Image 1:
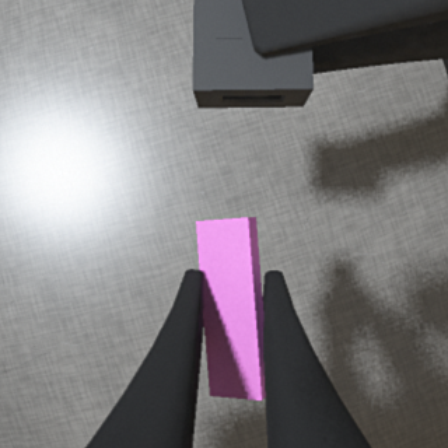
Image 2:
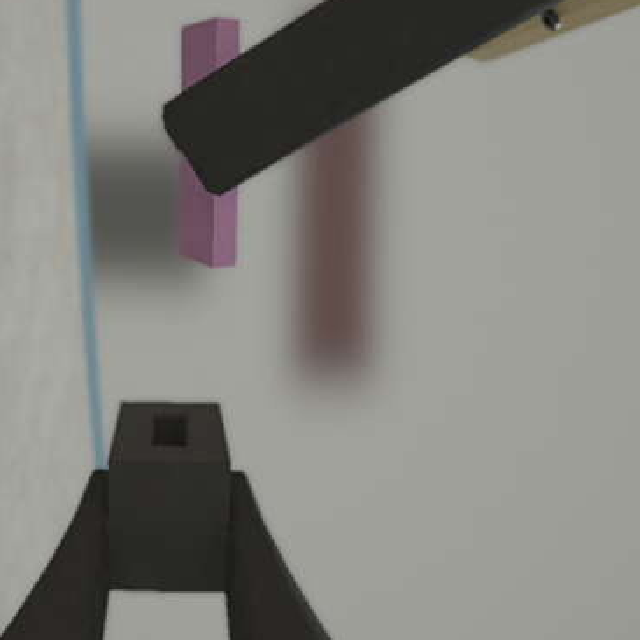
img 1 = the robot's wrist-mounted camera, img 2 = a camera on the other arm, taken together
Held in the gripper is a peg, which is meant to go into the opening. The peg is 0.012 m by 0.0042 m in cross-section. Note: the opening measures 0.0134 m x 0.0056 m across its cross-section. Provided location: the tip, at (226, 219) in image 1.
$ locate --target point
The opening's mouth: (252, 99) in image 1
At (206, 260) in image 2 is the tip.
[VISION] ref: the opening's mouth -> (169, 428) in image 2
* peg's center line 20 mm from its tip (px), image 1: (233, 313)
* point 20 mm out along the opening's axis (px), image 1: (253, 187)
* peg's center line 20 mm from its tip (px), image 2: (208, 137)
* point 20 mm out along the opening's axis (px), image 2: (171, 309)
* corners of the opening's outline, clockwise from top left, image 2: (153, 413), (186, 413), (188, 444), (151, 444)
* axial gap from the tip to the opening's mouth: 27.0 mm
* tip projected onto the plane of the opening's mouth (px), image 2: (202, 415)
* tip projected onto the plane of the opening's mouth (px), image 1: (225, 93)
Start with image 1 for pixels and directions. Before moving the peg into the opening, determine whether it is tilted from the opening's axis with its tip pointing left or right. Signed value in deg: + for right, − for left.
-4
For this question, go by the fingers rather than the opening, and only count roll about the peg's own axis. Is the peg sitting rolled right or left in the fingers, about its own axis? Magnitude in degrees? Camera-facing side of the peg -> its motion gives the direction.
left, 26°
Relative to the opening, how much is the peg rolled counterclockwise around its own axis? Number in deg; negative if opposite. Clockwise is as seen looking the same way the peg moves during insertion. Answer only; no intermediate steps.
+26
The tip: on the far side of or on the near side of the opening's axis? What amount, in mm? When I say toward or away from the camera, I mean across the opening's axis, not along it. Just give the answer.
near side, 5.6 mm
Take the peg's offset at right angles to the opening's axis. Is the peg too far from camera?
No
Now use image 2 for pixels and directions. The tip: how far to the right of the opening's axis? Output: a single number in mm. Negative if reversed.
+5.4
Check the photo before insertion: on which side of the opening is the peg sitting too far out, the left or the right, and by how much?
The right, 5.4 mm
